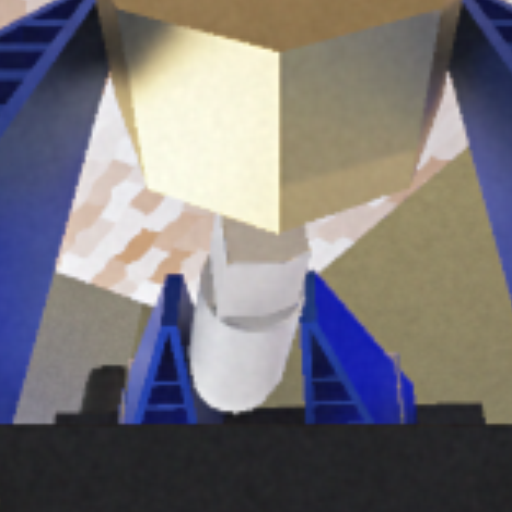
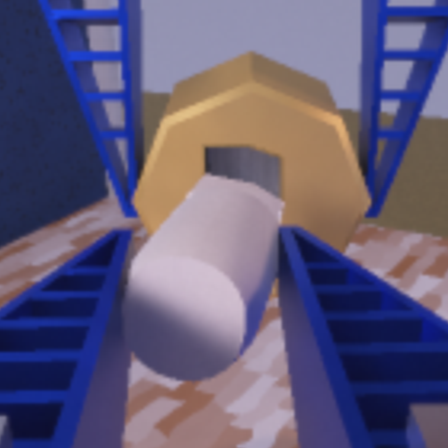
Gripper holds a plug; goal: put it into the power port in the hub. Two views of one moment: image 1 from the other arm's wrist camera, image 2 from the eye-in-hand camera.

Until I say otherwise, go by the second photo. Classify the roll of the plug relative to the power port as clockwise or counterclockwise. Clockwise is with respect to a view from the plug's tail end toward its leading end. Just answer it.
Clockwise
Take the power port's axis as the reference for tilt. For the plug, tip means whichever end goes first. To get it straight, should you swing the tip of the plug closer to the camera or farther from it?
closer
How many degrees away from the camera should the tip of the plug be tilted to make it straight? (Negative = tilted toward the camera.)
-5°
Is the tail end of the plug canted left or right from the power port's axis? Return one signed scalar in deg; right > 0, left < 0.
-9
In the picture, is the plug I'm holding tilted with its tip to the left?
No
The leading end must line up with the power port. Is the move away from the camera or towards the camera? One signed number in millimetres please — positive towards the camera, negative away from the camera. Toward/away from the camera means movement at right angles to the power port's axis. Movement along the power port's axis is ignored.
-1.5
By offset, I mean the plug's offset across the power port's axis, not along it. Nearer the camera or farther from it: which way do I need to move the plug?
Farther from it.
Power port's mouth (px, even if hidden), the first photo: (267, 124)
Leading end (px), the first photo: (265, 228)
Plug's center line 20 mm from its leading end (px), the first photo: (248, 303)
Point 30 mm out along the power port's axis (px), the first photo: (269, 246)
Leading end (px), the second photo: (239, 221)
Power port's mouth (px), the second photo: (242, 183)
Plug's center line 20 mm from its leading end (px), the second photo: (216, 261)
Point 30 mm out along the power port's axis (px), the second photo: (242, 247)
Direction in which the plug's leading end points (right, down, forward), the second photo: [0.19, -0.37, 0.91]
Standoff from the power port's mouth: 22.8 mm
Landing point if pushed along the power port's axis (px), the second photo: (240, 176)
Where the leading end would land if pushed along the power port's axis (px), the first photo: (263, 132)
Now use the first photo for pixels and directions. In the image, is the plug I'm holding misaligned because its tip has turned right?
Yes
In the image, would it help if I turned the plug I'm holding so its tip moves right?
No
